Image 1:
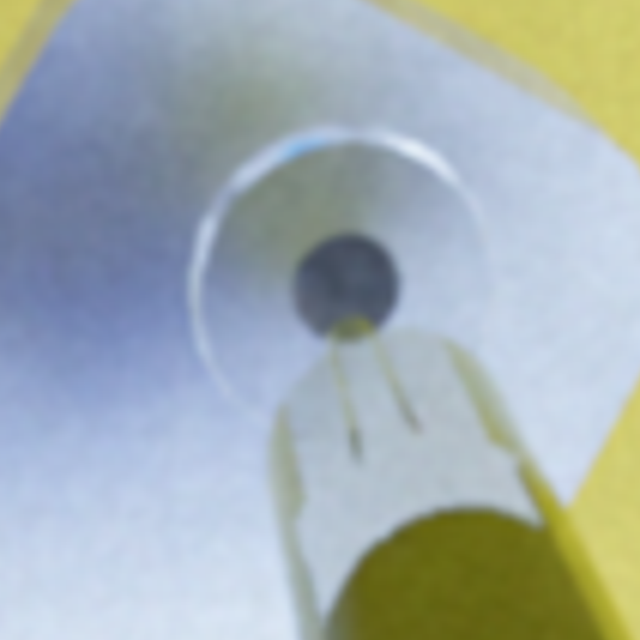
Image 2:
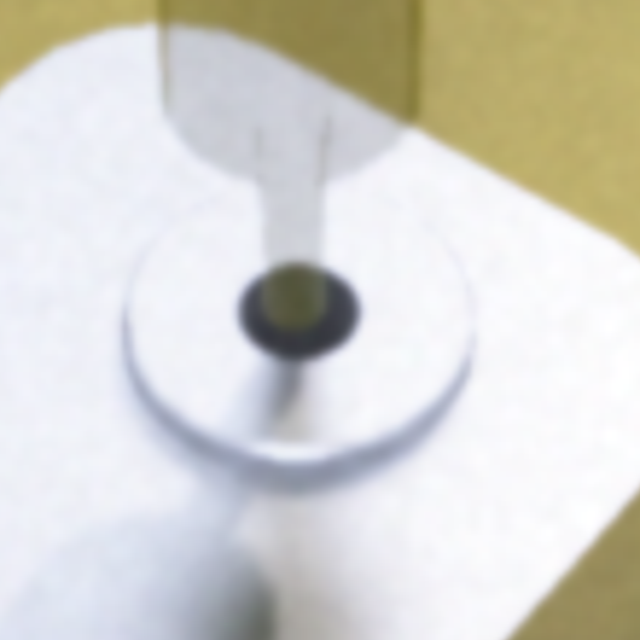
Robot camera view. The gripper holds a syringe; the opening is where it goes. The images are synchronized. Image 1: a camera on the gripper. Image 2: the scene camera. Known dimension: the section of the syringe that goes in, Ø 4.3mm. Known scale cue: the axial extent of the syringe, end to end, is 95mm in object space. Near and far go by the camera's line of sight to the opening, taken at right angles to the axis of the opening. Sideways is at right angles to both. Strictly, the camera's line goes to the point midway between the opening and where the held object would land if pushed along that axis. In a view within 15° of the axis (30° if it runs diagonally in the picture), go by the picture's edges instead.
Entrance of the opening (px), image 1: (346, 288)
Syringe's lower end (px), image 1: (352, 342)
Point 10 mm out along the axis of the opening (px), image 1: (366, 338)
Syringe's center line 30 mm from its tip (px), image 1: (417, 527)
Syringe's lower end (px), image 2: (294, 308)
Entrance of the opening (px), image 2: (299, 311)
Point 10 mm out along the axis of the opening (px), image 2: (299, 207)
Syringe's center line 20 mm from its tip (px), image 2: (291, 88)
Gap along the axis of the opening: 3.5 mm
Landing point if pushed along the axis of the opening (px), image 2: (294, 343)
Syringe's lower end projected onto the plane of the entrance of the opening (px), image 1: (345, 324)
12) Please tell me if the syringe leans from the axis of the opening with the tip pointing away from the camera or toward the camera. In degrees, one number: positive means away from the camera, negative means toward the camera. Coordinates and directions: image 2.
-1
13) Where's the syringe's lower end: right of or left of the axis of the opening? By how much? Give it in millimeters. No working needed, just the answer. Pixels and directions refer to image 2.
Left, 0.3 mm
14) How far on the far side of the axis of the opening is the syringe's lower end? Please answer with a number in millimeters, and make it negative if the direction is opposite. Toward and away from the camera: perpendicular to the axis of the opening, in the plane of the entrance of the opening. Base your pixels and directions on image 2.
-2.5
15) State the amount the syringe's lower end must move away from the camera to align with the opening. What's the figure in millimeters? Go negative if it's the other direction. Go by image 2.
2.5
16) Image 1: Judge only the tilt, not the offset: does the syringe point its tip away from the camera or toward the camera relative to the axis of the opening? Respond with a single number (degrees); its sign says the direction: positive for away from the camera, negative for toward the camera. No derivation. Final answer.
1
